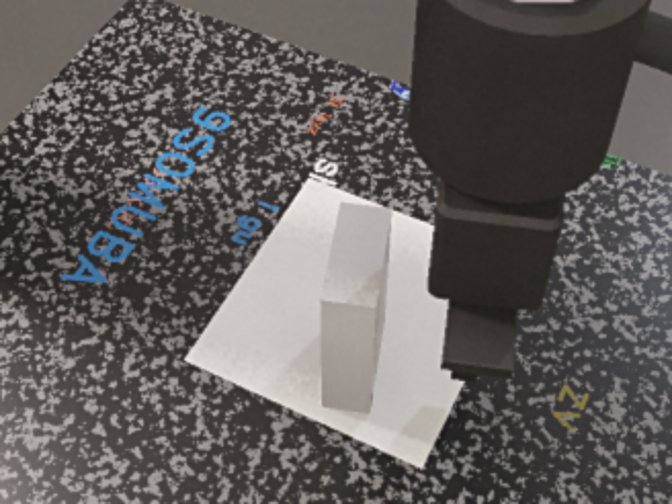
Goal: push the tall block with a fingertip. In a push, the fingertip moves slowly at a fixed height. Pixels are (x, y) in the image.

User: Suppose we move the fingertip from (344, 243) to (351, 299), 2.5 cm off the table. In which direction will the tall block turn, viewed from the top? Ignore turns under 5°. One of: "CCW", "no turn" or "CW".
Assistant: no turn
